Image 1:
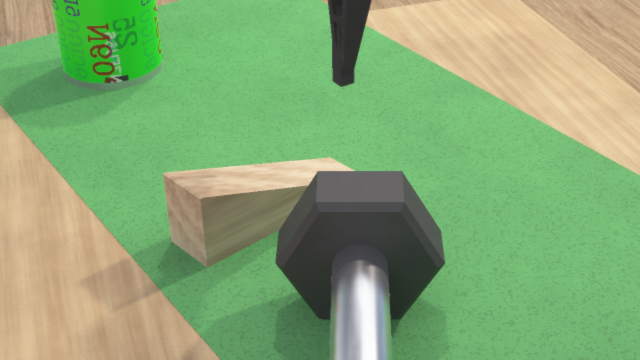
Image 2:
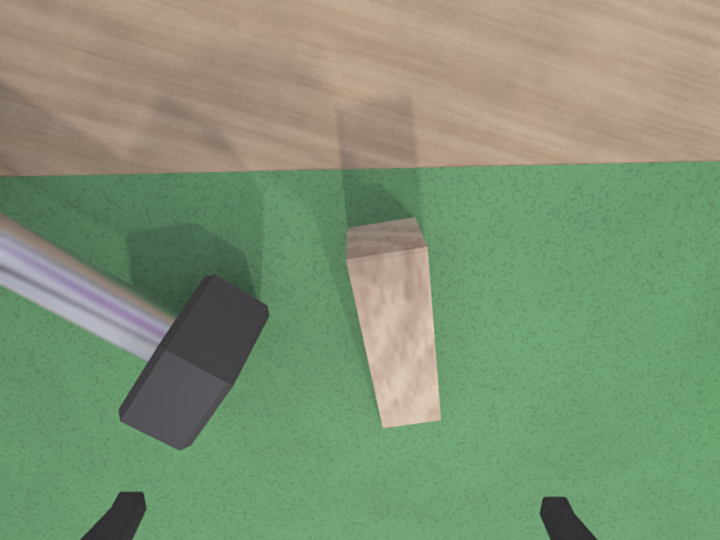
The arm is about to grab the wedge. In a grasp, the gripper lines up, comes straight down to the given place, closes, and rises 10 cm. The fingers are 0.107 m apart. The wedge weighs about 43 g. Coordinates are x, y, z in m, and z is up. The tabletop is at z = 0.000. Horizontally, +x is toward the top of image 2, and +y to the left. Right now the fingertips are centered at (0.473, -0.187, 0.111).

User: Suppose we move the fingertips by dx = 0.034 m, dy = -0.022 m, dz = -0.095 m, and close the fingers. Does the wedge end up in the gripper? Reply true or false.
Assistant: true

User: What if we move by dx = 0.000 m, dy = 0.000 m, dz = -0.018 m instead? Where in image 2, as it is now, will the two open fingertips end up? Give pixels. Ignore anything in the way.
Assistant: (169, 452) and (520, 457)
